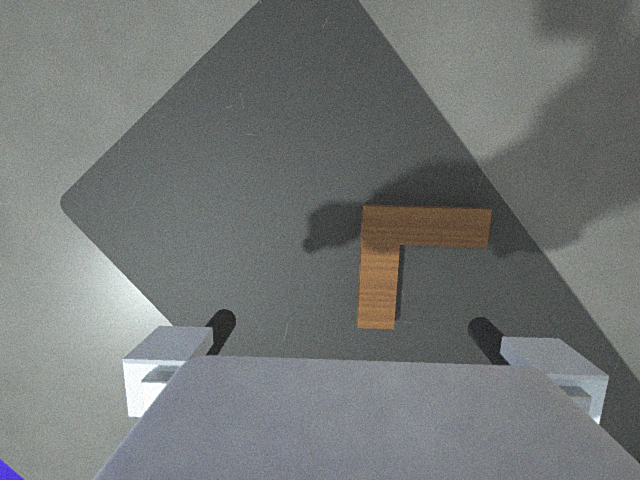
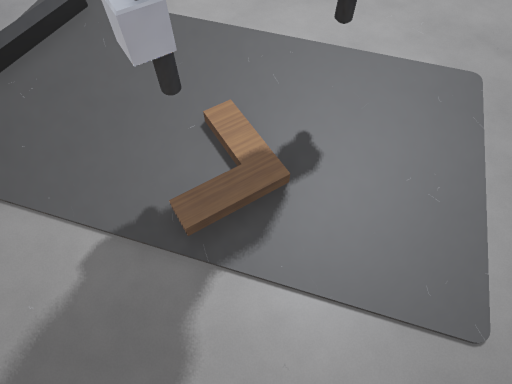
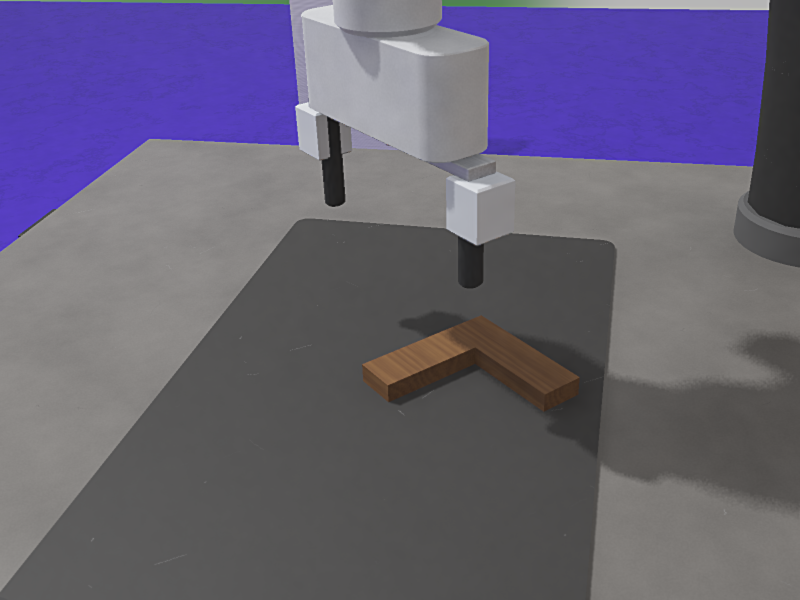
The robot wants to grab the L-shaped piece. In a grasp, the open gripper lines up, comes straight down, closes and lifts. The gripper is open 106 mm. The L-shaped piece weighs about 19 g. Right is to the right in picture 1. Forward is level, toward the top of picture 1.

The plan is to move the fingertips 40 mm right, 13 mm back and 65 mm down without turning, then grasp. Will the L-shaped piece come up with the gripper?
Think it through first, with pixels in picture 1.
Open fingertips: (324, 296) and (489, 301)
Their height above the table: 4 mm
Way in: clear.
The fingers overlap it by 7 mm from their tips.
Width at the pads: 23 mm
Once gripped, the pads press on it about 15° from head-on.
Weight: about 19 g
Center of mass: (403, 251), 36 mm horizontally from the middle of where it's gripped
The pads can hold that.
Answer: Yes.

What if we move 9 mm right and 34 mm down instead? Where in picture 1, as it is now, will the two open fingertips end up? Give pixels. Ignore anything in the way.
(269, 293) and (459, 299)

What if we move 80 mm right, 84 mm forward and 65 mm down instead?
(393, 143) and (576, 146)
